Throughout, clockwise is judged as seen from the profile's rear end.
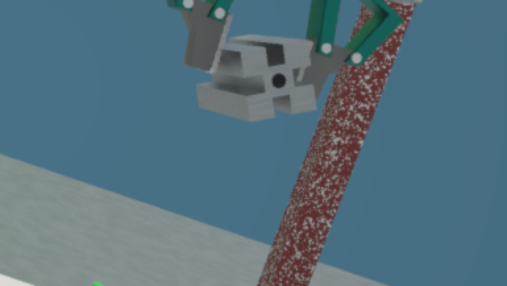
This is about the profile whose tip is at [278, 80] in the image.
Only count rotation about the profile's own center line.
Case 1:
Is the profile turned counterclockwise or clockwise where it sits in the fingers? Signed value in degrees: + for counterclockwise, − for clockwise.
-27
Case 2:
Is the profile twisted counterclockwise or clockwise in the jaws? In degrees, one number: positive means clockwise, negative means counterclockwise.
27
